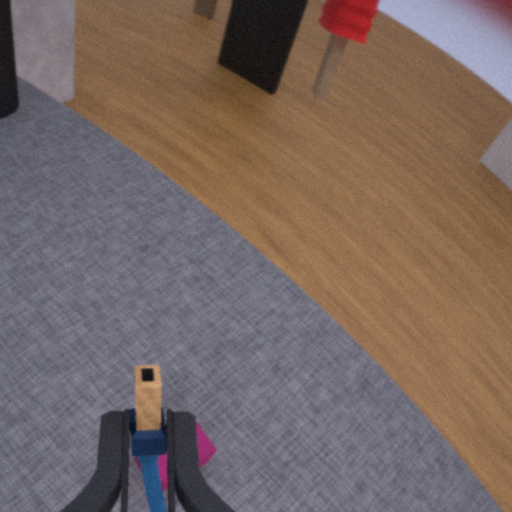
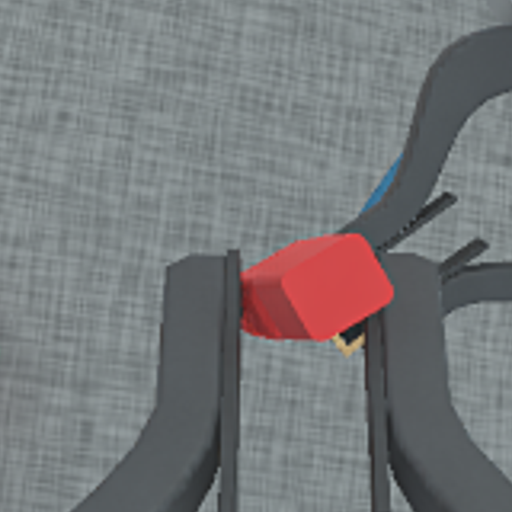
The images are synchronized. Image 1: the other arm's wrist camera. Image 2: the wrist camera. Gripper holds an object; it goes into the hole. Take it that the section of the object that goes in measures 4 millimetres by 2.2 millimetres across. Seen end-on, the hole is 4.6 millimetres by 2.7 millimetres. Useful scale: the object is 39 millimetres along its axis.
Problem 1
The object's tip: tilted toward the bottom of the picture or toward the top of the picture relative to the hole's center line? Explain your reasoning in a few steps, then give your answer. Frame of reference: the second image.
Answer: Tip at (258, 288)
30 mm back along its center line: (314, 287)
If it were straight, that would be at (275, 360)
The difference has a component of 69.5 px toward the top of the picture
At about 10.53 px/mm, that's 69.5 / 10.53 = 6.6 mm
Its rear end leans asin(6.6 / 30) = 13° that way, so its tip points toward the bottom of the picture
=> down
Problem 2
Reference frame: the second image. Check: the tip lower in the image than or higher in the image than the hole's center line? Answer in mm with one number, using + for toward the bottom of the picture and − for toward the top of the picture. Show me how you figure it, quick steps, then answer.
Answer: Tip at (258, 288), hole at (353, 331)
Gap along the axis ≈ 62.9 mm
Pushed straight in, it lands at (237, 203)
Its miss has a component of 131.0 px toward the top of the picture
Scale that way ≈ 5.9 px/mm
Offset = 131.0 / 5.9 = 22.2 mm
=> -22.2
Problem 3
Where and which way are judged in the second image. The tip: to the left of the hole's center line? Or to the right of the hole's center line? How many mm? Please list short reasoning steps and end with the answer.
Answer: Tip at (258, 288), hole at (353, 331)
Gap along the axis ≈ 62.9 mm
Pushed straight in, it lands at (237, 203)
Its miss has a component of 115.3 px left
Scale that way ≈ 6.02 px/mm
Offset = 115.3 / 6.02 = 19.2 mm
=> 19.2 mm left
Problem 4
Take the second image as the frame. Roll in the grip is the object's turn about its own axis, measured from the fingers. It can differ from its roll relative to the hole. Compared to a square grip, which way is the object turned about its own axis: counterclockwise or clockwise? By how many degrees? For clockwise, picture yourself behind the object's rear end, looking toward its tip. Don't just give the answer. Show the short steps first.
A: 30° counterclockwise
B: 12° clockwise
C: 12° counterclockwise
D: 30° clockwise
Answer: Across its tip, its midline runs from (254, 282) to (261, 294)
Square in the fingers, that would run from (258, 281) to (258, 295)
So it's rolled about 30° counterclockwise
=> A
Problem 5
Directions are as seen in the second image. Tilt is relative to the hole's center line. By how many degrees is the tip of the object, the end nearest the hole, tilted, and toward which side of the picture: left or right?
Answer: 7° to the left
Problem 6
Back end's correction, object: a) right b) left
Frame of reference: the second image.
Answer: b
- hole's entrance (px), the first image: (147, 374)
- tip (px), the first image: (318, 97)
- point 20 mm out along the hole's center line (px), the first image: (147, 300)
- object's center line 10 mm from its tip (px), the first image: (335, 49)
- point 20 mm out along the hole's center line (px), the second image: (369, 364)
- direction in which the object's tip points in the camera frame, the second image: [-0.22, -0.05, 0.97]
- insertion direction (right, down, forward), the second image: [-0.10, -0.27, 0.96]
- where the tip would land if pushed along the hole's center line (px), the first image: (269, 367)
